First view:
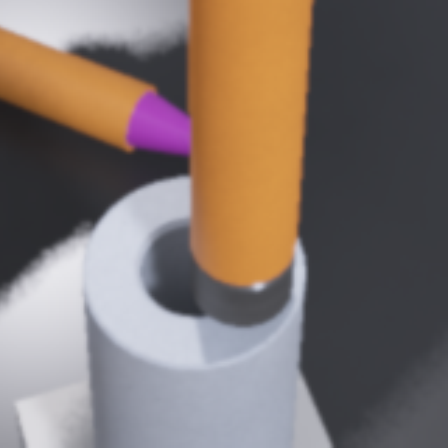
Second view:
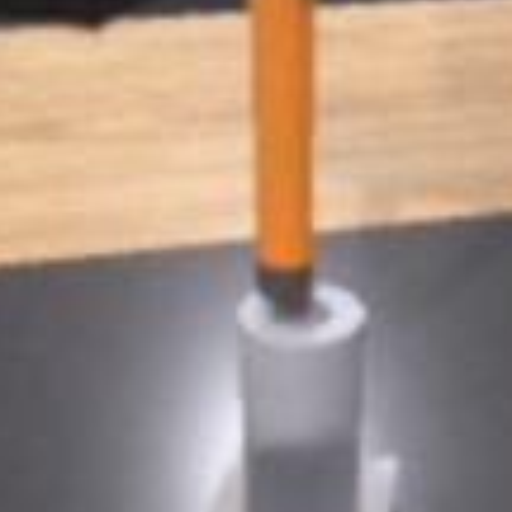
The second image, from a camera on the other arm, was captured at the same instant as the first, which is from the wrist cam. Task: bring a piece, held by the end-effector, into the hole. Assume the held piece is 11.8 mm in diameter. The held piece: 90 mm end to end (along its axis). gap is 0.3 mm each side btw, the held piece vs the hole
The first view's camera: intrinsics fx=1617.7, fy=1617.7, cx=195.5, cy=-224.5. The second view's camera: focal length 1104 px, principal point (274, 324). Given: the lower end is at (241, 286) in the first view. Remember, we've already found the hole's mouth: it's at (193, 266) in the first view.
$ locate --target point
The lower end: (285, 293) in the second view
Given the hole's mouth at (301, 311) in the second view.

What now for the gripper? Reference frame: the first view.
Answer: Move the piece 0.6 cm to the left and 0.3 cm away from the viewer. Then guide it straight in.
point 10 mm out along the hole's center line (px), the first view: (193, 213)
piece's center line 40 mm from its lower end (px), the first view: (248, 50)
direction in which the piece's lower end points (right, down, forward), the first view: [0.00, 0.78, 0.62]
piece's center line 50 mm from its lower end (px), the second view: (282, 59)
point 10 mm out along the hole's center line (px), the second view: (300, 268)
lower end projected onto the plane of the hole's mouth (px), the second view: (285, 298)
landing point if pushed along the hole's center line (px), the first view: (241, 292)
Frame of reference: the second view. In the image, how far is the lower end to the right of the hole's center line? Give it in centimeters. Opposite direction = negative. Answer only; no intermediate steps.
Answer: -0.3
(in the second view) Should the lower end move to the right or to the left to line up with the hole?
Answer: right
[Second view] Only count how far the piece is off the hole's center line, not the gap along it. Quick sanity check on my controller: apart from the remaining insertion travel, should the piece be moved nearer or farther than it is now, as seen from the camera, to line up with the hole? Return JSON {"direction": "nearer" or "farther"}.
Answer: {"direction": "nearer"}
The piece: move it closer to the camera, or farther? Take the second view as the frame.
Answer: Closer
